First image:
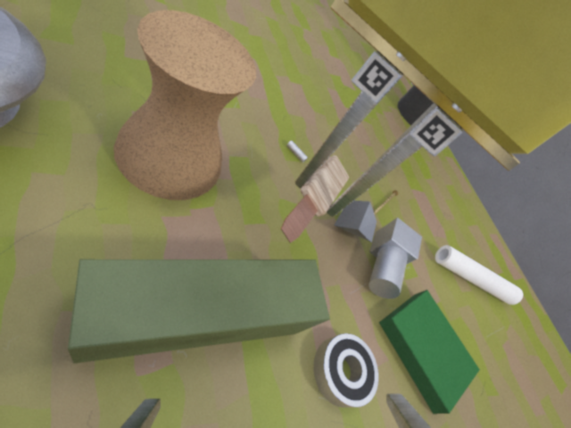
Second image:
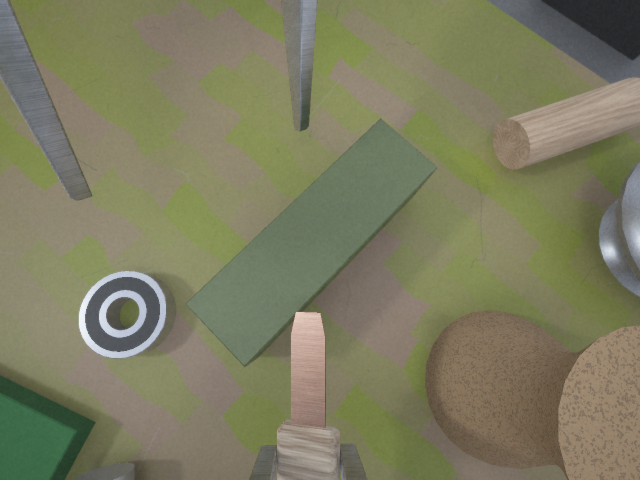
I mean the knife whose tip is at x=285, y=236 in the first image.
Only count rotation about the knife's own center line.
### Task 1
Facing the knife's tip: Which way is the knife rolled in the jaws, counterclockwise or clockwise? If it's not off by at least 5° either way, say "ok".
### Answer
Clockwise

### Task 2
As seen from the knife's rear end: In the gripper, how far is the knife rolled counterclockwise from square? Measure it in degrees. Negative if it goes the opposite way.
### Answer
19

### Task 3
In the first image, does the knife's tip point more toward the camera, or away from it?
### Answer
Toward

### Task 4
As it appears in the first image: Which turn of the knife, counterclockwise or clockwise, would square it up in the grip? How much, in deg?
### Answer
Counterclockwise, 19°
